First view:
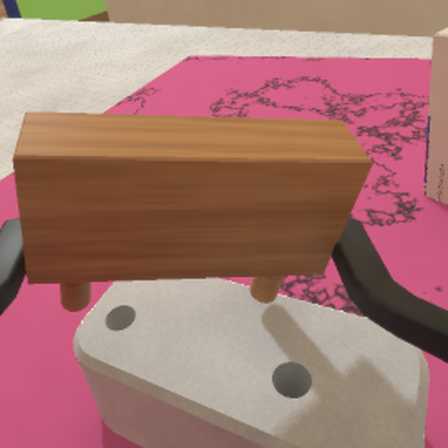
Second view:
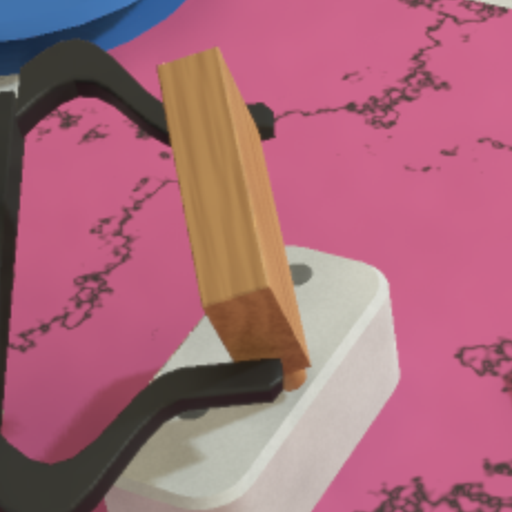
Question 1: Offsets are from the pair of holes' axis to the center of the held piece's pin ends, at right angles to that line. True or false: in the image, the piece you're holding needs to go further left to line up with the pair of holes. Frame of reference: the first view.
False

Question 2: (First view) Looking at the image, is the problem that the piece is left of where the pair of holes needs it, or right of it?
It's left of it.

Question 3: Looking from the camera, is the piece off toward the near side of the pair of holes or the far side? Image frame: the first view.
Far side

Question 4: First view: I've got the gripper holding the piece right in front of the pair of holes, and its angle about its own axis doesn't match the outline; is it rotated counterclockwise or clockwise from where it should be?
It's rotated 36° counterclockwise from where it should be.

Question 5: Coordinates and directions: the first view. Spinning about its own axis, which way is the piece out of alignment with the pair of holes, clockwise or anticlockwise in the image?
It's out anticlockwise.

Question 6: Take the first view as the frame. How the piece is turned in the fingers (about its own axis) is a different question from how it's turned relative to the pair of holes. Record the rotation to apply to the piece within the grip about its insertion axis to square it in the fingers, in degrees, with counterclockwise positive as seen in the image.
-7°

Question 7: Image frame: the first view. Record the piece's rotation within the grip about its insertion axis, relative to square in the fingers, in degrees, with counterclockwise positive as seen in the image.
+7°

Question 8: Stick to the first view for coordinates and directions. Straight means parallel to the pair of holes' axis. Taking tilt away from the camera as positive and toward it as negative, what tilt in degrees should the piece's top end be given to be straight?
+12°

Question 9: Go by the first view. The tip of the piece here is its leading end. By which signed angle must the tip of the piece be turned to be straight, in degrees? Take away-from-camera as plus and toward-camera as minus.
-12°

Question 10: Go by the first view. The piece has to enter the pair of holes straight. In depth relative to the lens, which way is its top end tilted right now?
Toward the lens

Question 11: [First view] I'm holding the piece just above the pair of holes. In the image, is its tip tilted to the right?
No

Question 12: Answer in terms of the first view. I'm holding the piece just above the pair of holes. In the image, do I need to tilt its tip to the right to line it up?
Yes

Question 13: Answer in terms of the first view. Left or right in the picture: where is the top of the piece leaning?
Right
